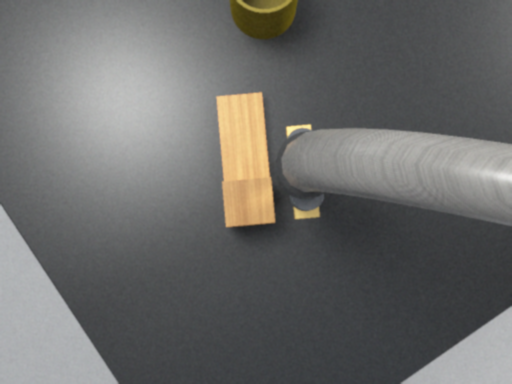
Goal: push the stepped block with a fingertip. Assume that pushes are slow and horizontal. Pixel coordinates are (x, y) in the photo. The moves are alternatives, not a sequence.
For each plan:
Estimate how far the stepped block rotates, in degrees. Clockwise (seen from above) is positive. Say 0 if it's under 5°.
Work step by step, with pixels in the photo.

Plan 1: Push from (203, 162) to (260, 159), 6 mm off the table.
Center of mass: (246, 181)
Looking along the push, its line passes 25 mm left of the center of mass.
Pushing on the left turns it clockwise.
Answer: 39

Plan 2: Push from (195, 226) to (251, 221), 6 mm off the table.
Center of mass: (246, 181)
Looking along the push, its line passes 44 mm right of the center of mass.
Pushing on the right turns it counterclockwise.
Answer: -21

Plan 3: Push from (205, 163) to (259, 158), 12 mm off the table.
Center of mass: (246, 181)
Looking along the push, its line passes 25 mm left of the center of mass.
Pushing on the left turns it clockwise.
Answer: 39

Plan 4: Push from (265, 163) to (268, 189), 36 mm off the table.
Center of mass: (246, 181)
Looking along the push, its line passes 22 mm left of the center of mass.
Pushing on the left turns it clockwise.
Answer: 18

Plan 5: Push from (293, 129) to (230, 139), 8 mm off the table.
Center of mass: (246, 181)
Looking along the push, its line passes 50 mm right of the center of mass.
Pushing on the right turns it counterclockwise.
Answer: -33

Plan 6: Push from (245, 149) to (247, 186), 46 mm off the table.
Center of mass: (246, 181)
Looking along the push, its line passes 1 mm left of the center of mass.
That leaves almost no lever to turn it.
Answer: 0
